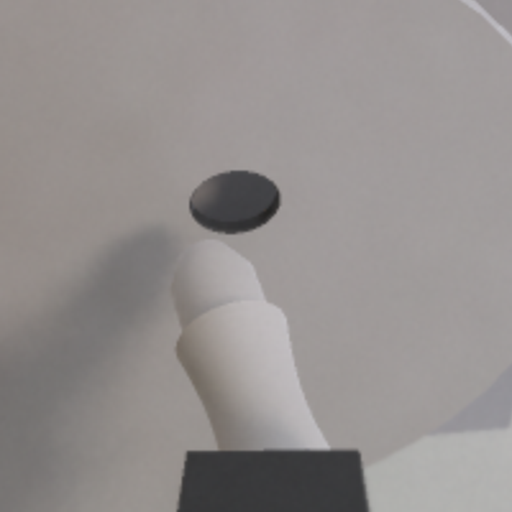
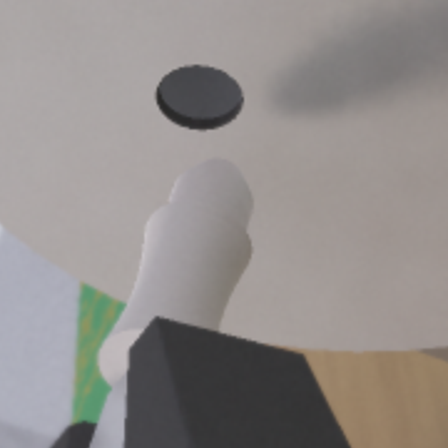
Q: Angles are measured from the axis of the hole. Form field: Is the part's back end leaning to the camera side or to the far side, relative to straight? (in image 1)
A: The back end leans 2° to the far side.

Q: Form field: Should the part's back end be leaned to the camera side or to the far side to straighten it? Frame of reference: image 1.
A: The back end should be leaned 2° to the camera side.

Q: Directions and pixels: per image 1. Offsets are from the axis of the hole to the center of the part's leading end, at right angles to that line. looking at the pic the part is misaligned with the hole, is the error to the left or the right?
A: to the left

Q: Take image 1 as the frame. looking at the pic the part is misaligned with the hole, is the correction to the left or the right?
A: to the right

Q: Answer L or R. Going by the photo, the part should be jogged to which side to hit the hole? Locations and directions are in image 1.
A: R

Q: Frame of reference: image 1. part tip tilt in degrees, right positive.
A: -11

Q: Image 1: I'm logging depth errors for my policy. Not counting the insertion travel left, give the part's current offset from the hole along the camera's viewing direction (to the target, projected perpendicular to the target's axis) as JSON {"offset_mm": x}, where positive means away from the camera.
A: {"offset_mm": -1.9}
